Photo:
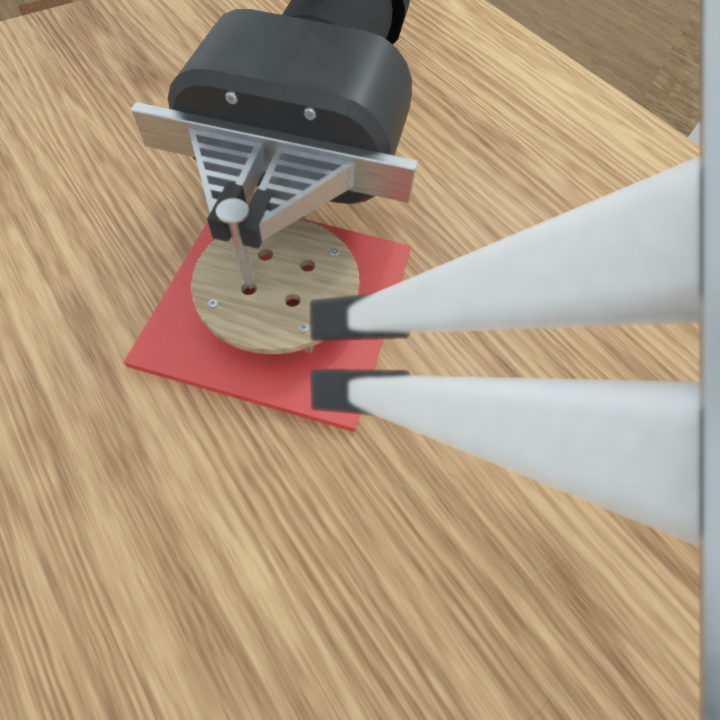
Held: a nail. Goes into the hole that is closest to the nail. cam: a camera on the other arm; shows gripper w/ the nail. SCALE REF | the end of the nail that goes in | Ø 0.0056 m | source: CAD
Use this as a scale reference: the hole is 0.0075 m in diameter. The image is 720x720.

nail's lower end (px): [250, 288]
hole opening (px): [248, 288]
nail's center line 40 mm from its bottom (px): [236, 228]
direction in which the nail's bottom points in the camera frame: [-0.05, 0.48, 0.87]
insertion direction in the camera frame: [-0.05, 0.48, 0.87]

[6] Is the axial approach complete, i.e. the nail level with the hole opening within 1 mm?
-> yes
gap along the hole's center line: 0.4 mm
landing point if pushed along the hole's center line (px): [250, 289]

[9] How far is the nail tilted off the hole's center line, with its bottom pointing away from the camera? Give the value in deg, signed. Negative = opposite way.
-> 0

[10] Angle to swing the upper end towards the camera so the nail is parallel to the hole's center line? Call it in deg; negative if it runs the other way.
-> 0

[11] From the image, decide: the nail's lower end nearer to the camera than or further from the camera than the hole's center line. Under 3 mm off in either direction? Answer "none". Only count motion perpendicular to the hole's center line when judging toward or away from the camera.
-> none
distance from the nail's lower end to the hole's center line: 0.9 mm
